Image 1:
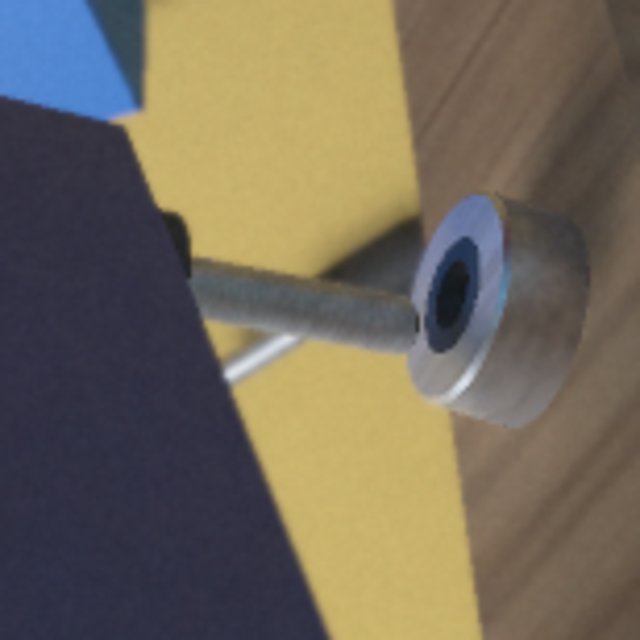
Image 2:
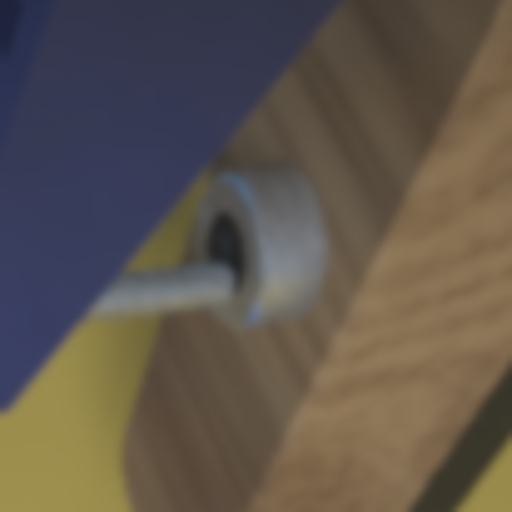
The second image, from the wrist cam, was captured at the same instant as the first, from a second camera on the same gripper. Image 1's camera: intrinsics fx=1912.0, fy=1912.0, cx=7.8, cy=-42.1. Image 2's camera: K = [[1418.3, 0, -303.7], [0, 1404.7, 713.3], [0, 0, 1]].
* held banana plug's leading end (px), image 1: (409, 327)
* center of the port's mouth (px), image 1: (452, 295)
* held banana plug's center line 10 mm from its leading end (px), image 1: (274, 301)
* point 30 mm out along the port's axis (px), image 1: (26, 165)
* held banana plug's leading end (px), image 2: (226, 283)
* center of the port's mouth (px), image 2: (226, 254)
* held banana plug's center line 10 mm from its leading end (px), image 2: (127, 294)
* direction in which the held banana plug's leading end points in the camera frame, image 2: [0.98, -0.15, 0.15]
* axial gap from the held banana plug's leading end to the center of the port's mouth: 0.001 m
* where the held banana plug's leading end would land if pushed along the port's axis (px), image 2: (241, 279)
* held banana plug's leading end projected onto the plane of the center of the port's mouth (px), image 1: (428, 333)

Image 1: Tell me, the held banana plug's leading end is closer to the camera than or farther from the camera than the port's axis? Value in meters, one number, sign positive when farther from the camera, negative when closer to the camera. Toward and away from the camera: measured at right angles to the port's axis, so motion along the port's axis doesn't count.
0.002

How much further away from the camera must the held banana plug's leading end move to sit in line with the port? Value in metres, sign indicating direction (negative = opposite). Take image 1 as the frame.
-0.002

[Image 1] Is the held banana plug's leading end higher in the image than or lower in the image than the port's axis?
lower

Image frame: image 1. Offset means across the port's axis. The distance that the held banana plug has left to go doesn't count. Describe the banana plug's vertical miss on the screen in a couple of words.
Too far down

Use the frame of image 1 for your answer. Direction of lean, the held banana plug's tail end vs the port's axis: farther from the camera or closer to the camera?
closer

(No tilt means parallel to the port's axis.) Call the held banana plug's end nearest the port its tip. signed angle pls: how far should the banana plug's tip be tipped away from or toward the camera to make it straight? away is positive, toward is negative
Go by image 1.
-7°
